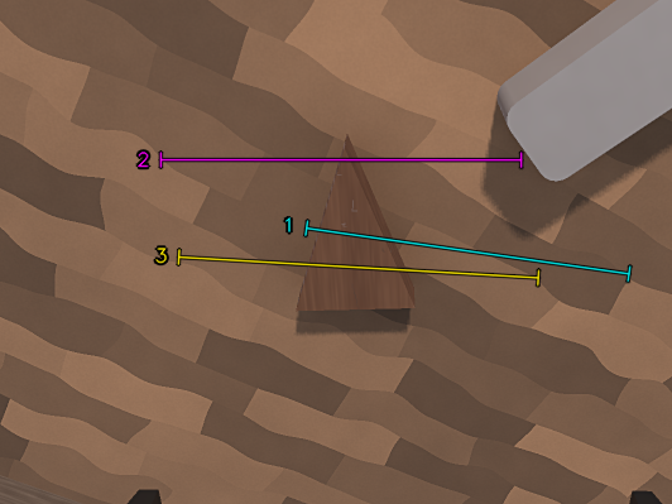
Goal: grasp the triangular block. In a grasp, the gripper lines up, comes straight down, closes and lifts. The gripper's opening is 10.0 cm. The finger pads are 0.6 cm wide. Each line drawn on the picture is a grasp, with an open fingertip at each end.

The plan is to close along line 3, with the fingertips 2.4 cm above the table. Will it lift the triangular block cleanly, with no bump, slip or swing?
No
